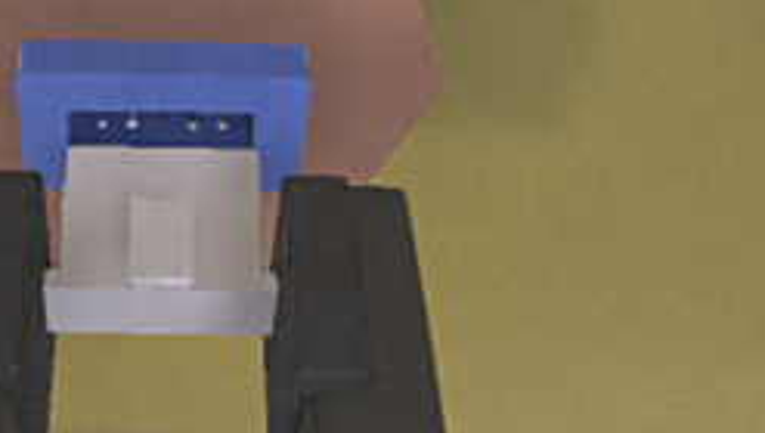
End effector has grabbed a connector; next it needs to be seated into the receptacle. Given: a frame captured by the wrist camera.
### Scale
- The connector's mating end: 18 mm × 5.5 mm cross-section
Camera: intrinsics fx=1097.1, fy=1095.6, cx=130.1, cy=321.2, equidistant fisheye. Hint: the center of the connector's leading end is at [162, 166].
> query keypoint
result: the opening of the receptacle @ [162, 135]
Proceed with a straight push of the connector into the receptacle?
Yes. It's lined up and straight, so slide it straight in.
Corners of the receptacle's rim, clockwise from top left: [66, 110], [259, 113], [254, 159], [69, 156]
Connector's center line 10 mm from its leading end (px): [161, 244]
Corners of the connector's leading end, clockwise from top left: [67, 144], [258, 148], [254, 189], [70, 185]
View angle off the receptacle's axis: 42°
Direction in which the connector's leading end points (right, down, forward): [0.03, -0.79, 0.61]
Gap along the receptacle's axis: 4.5 mm
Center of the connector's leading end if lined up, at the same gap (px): [161, 166]
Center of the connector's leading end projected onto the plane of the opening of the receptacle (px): [163, 135]
